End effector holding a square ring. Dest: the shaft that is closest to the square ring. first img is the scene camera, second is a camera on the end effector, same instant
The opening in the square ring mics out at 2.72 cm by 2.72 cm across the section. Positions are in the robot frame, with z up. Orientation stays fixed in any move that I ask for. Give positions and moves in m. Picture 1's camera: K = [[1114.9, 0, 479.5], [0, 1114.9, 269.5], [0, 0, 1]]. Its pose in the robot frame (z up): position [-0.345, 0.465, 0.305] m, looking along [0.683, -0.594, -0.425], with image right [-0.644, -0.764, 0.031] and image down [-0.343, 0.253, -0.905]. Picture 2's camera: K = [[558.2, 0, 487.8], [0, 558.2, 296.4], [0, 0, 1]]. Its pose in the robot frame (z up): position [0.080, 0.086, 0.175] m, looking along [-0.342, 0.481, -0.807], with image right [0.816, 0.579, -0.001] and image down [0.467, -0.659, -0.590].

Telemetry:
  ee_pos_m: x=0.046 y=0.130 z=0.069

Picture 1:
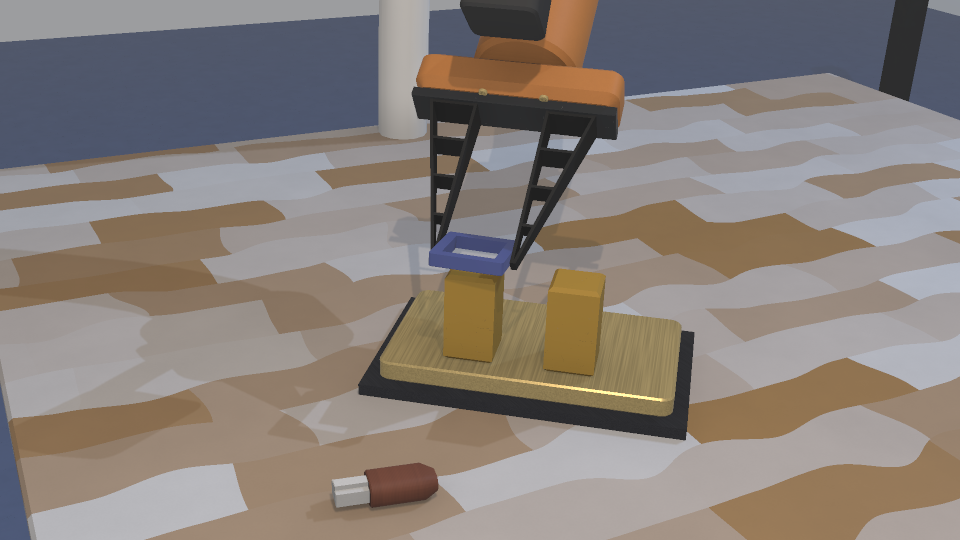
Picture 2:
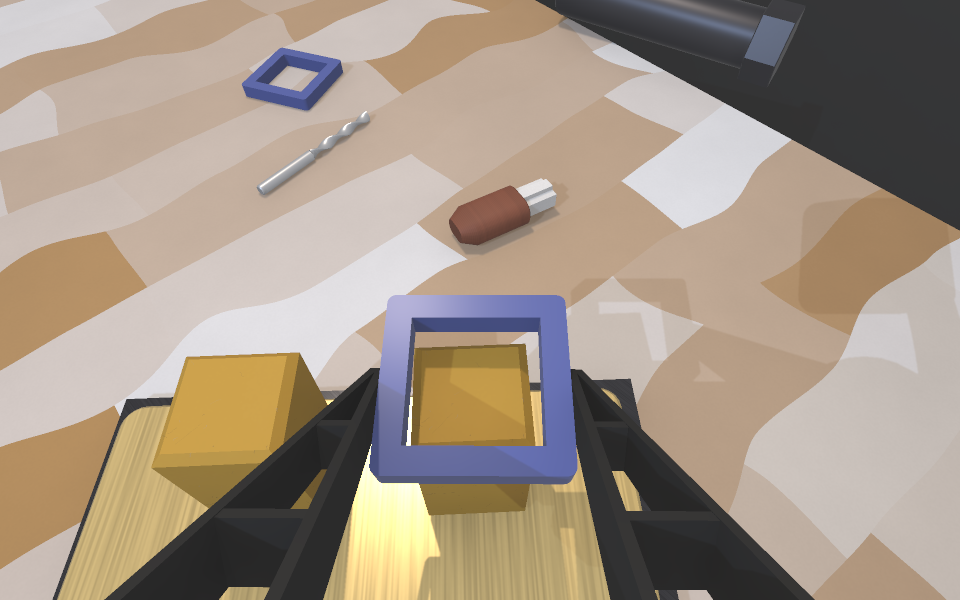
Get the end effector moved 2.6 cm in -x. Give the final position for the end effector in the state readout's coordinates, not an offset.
x=0.020 y=0.130 z=0.069

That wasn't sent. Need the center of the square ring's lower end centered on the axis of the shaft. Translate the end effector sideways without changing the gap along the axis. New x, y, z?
x=0.044 y=0.131 z=0.069
